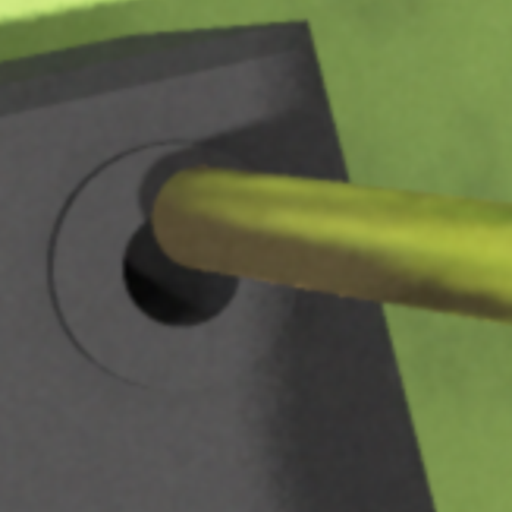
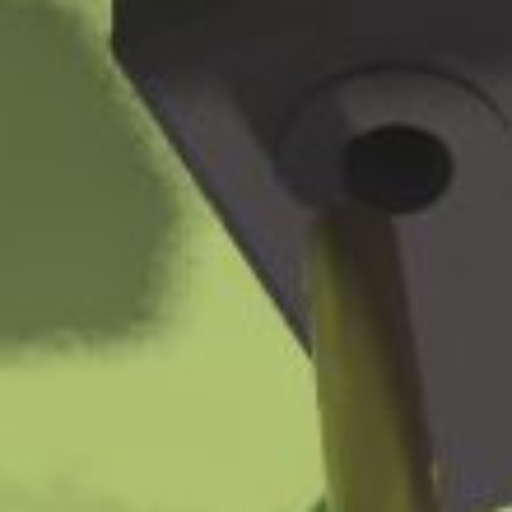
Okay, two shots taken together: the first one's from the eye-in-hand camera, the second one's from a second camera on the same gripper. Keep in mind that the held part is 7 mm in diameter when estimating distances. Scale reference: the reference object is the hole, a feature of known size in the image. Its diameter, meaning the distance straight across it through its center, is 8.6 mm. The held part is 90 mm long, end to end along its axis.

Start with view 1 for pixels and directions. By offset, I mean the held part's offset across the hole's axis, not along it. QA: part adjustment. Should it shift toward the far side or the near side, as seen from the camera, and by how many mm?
Far side, 1.8 mm
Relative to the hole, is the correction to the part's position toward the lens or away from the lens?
Away from the lens
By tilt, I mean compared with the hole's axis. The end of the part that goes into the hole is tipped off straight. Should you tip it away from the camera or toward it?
away
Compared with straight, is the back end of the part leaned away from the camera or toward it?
Away from the camera
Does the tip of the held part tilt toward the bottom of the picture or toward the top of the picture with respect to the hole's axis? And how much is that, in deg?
Up, 1 degree
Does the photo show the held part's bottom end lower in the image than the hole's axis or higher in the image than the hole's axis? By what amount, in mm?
Higher, 3.7 mm
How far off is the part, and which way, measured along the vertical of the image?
3.7 mm toward the top
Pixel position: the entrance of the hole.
(183, 267)
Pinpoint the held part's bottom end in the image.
(201, 217)
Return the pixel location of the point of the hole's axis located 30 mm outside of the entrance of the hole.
(398, 299)
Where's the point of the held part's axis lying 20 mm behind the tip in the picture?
(379, 244)
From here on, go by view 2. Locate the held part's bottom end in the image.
(350, 243)
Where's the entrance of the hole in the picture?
(395, 170)
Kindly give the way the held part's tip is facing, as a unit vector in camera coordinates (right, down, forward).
[-0.18, -0.63, 0.75]
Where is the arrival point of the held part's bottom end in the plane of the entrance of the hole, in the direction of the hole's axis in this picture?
(346, 190)
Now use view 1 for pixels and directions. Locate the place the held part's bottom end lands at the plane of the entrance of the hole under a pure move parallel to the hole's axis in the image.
(164, 213)
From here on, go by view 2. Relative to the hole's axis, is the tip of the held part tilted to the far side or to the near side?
Far side
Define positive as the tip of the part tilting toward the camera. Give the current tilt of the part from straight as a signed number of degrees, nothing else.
-7
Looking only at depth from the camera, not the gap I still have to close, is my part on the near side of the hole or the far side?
It's on the far side.
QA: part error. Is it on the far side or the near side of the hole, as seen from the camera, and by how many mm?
Far side, 1.6 mm
